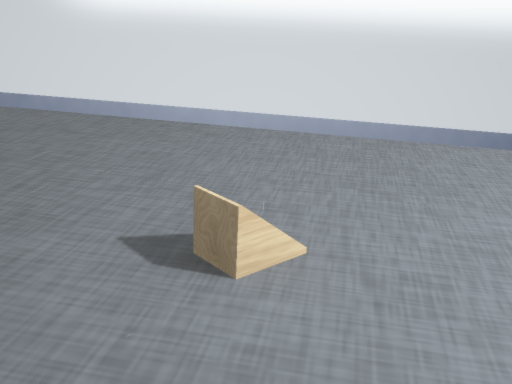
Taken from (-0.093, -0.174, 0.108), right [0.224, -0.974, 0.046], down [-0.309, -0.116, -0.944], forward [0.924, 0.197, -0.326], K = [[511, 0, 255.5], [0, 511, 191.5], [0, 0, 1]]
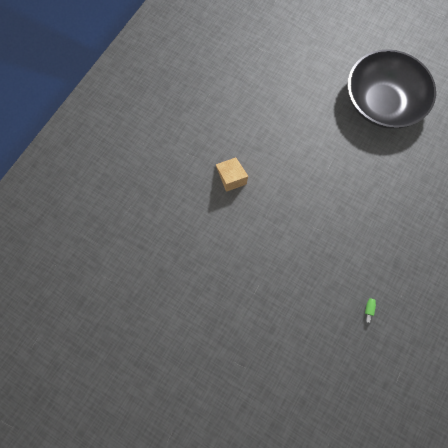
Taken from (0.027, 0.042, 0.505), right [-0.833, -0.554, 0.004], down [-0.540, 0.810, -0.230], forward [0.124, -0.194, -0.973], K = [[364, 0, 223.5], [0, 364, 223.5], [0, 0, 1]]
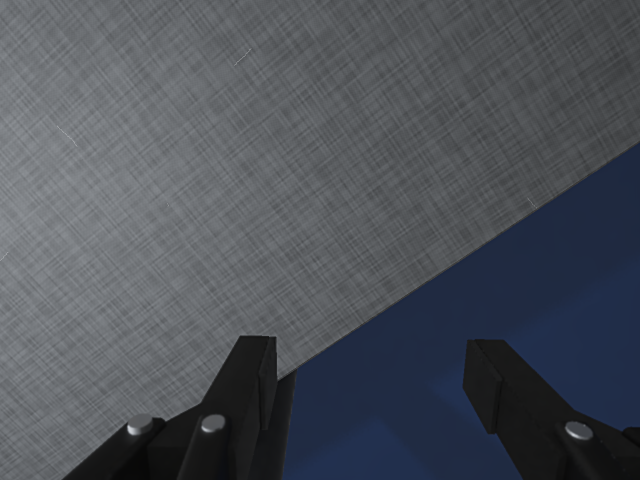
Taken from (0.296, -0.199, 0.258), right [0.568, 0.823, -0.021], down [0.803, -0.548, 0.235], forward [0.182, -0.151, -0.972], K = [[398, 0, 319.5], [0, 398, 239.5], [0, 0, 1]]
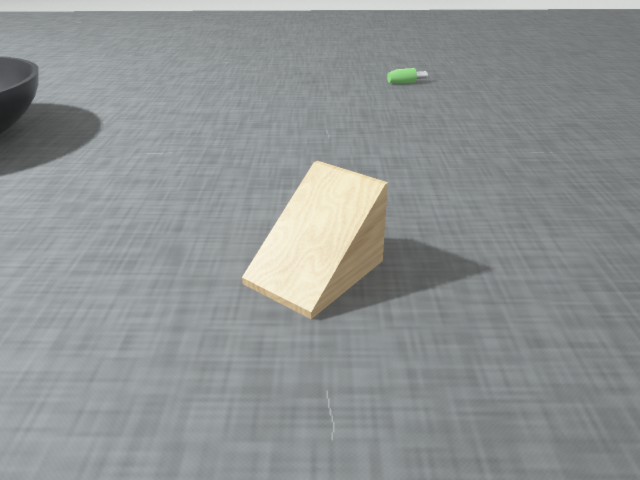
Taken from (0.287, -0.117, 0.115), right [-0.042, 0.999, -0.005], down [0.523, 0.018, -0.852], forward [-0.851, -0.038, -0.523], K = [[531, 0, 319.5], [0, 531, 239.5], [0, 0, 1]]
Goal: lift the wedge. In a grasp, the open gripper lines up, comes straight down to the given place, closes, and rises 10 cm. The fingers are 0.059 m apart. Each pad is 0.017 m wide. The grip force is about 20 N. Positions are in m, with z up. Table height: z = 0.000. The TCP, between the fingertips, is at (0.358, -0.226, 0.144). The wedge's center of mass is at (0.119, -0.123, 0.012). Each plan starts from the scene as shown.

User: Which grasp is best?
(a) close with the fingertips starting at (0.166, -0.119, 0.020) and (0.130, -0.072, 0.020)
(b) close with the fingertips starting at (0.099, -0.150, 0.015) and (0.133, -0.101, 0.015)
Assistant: (b)
